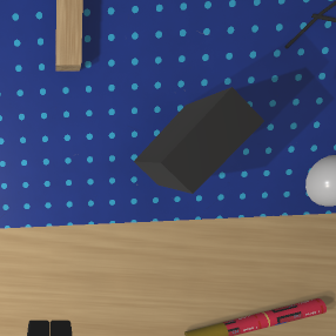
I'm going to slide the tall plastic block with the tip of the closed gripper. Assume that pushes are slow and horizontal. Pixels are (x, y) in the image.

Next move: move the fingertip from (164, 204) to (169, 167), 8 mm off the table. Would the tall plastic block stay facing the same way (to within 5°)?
No
